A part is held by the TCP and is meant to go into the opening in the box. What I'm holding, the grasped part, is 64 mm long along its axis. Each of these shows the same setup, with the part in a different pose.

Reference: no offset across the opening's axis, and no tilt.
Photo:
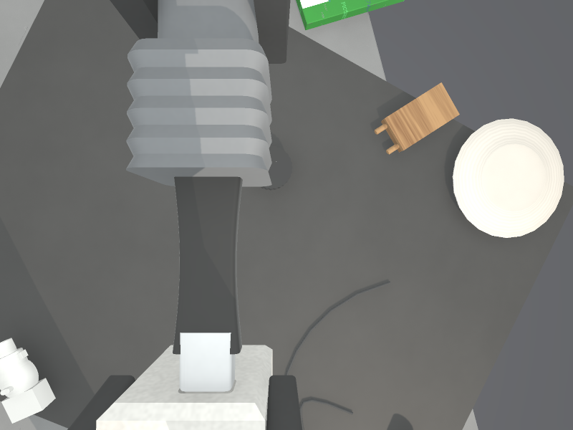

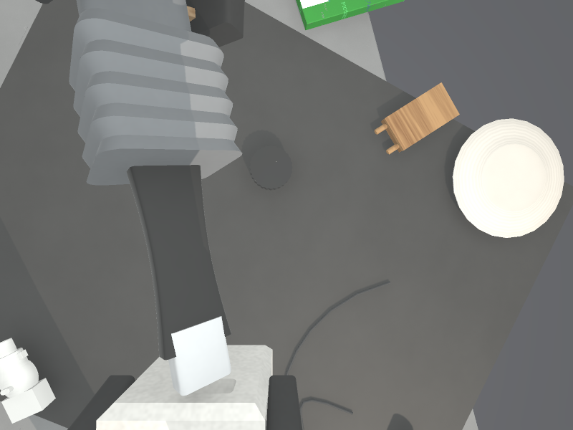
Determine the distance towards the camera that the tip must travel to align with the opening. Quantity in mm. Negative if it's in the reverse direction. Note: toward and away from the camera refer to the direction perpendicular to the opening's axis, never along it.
-2
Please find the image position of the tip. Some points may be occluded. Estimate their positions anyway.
(203, 380)
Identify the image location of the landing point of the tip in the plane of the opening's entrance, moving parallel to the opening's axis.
(203, 393)

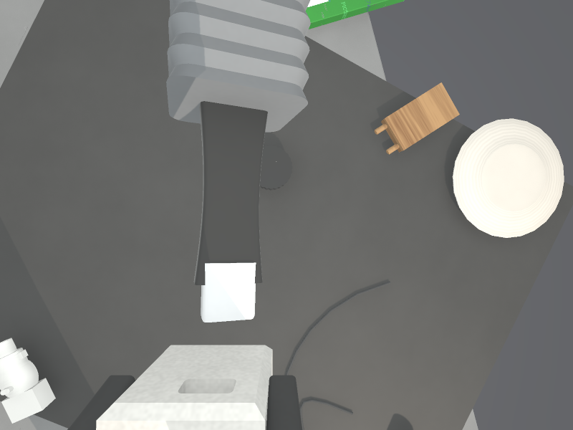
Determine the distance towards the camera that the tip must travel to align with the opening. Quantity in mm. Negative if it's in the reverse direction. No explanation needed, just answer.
-1
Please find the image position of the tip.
(227, 317)
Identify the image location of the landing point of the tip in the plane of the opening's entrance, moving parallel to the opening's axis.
(227, 386)

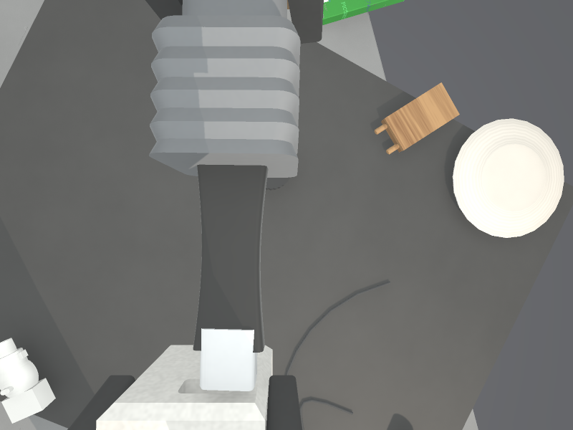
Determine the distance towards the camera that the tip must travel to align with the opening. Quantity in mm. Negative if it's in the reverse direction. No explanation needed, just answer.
-3
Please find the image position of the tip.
(229, 383)
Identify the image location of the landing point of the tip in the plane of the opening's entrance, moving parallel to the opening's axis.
(229, 393)

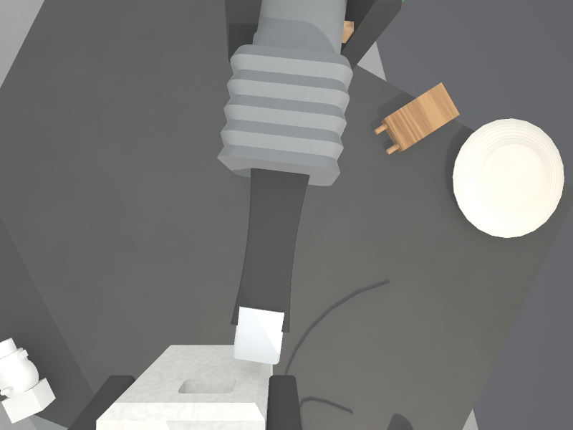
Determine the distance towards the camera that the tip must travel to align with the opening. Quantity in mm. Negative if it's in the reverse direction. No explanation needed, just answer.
4
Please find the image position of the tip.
(256, 356)
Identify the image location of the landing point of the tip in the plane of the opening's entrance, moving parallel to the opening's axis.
(256, 370)

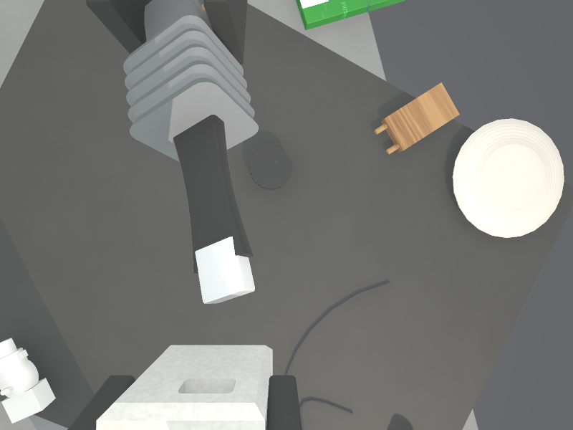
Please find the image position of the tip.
(229, 297)
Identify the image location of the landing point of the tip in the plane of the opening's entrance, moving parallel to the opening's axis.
(229, 384)

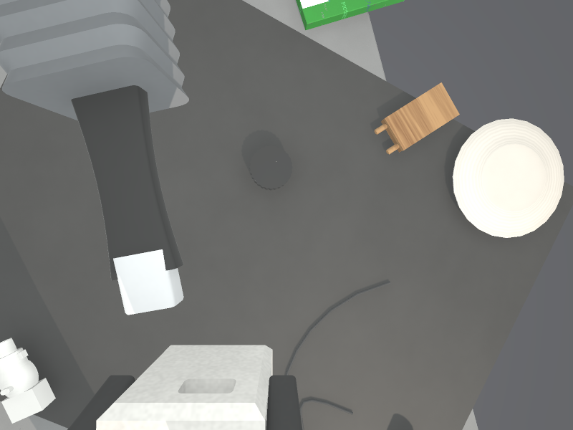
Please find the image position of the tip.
(155, 306)
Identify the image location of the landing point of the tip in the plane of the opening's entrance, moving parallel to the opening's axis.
(155, 388)

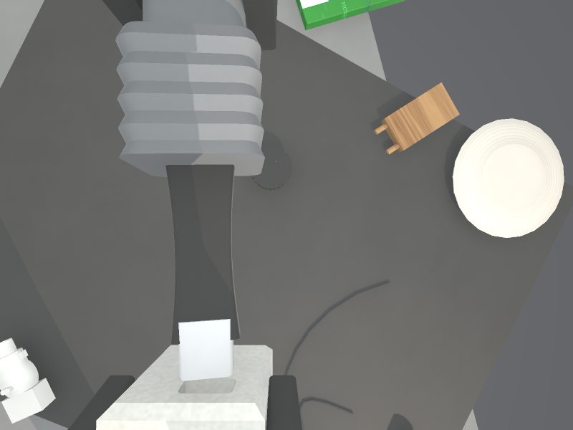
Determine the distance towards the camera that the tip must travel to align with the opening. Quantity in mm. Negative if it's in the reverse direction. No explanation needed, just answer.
0
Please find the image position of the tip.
(208, 372)
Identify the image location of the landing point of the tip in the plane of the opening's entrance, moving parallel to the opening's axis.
(207, 385)
